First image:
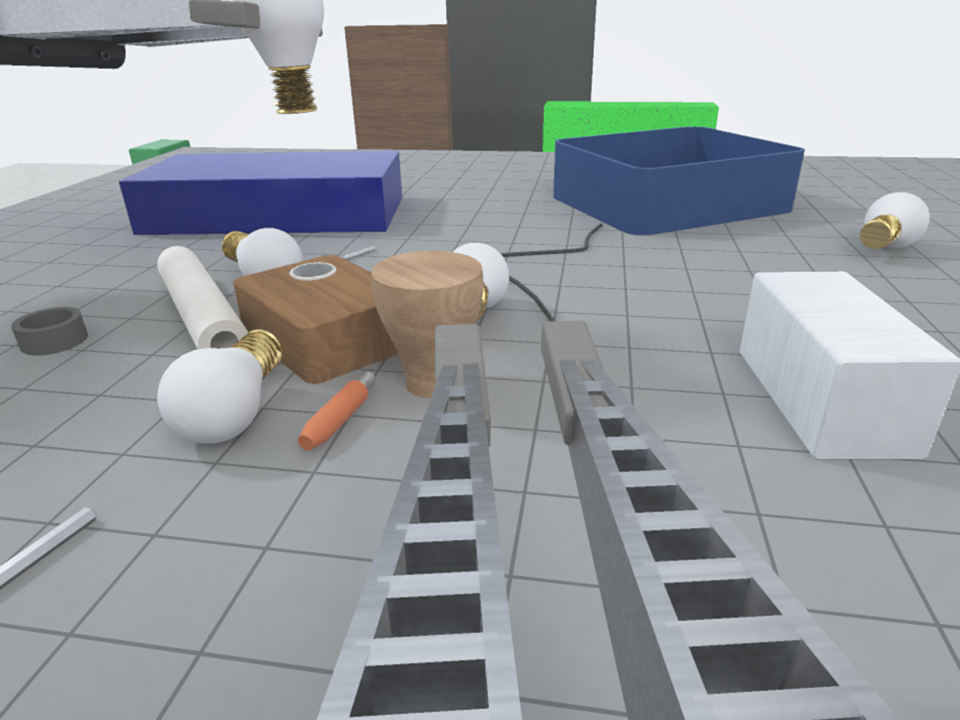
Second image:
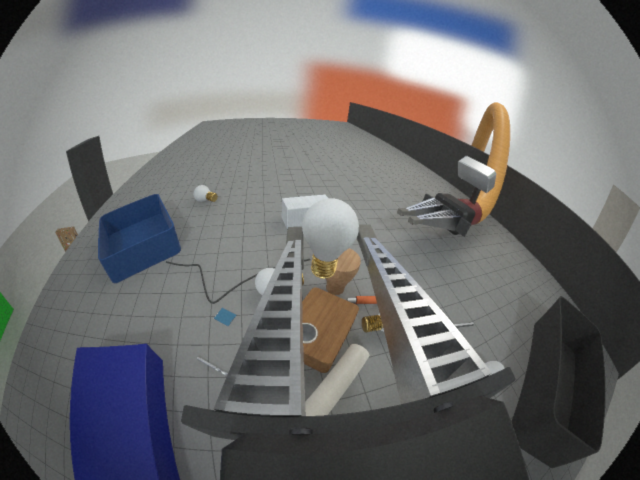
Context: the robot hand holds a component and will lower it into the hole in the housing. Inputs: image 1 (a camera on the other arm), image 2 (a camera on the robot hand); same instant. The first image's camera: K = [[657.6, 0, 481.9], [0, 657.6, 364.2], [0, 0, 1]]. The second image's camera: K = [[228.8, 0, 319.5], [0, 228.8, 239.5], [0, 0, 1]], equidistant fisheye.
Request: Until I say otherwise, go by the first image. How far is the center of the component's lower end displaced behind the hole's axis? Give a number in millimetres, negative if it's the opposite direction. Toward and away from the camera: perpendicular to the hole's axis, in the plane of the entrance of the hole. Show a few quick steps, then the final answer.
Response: The first image: leading end at [297, 111], hole at [312, 270]
The second image: leading end at [323, 270], hole at [305, 332]
Let g be the gap along the axis, d the offset away from the first image's camera, and s the offset to the right in the first image
s ≈ 3.2 mm
In the first image it looks 62.8 mm out along the axis: 0.94 g + 0.33 d = 62.8
In the second image it looks 43.4 mm out along the axis: 0.49 g - 0.58 d + 0.65 s = 43.4
Solving: g = 70.8 mm, d = -11.4 mm
=> -11.4
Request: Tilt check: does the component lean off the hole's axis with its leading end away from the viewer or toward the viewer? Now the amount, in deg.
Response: 1 degree toward
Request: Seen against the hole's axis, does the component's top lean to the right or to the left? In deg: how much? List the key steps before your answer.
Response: Leading end at [297, 111]
30 mm back along its center line: [282, 27]
If it were straight, that would be at [285, 27]
The difference has a component of 2.4 px to the left
At about 2.73 px/mm, that's 2.4 / 2.73 = 0.9 mm
Its top leans asin(0.9 / 30) = 2° that way, so its leading end points to the right
=> 2 degrees left
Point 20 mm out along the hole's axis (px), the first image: [306, 227]
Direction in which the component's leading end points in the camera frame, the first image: [0.05, 0.88, 0.47]
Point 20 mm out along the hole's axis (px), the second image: [307, 320]
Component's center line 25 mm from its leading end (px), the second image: [327, 242]
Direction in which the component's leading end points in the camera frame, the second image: [-0.11, 0.77, 0.63]
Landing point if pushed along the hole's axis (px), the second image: [313, 323]
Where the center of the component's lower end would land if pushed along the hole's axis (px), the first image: [321, 277]
